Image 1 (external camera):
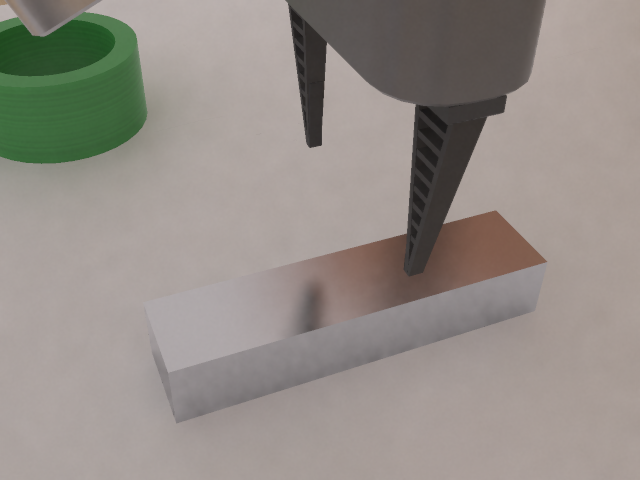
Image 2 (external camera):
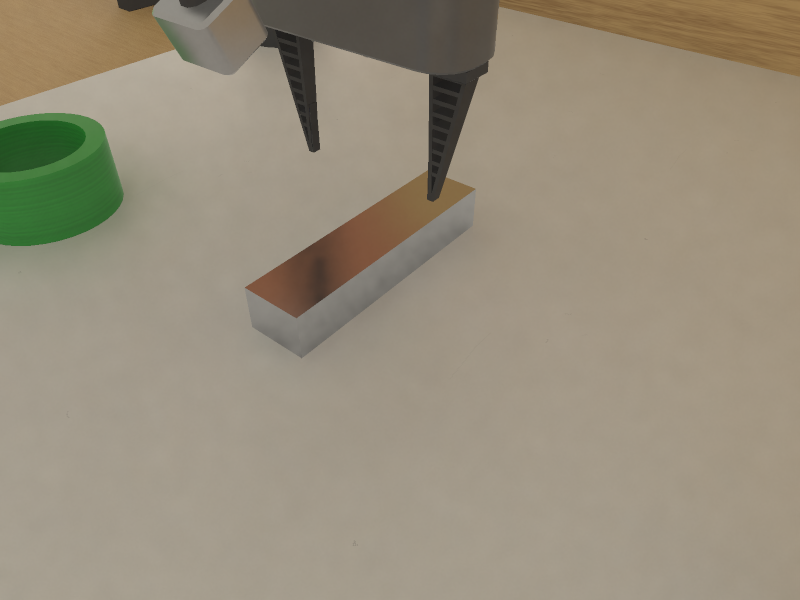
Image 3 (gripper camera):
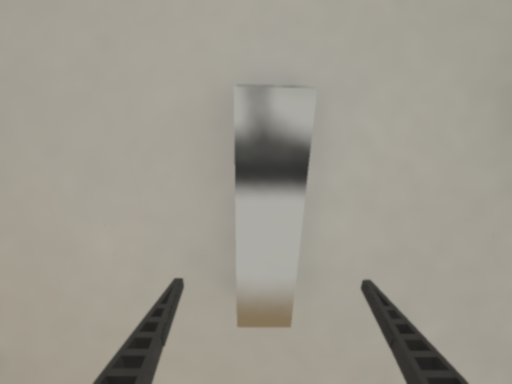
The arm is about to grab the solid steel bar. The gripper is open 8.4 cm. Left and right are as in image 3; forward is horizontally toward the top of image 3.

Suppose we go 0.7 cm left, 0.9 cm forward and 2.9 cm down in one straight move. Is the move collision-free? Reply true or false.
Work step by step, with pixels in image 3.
Path of the gripper's tip: (272, 283) to (257, 233)
Height above the table: 7.0 cm to 4.1 cm
Nothing is in the way.
Answer: true
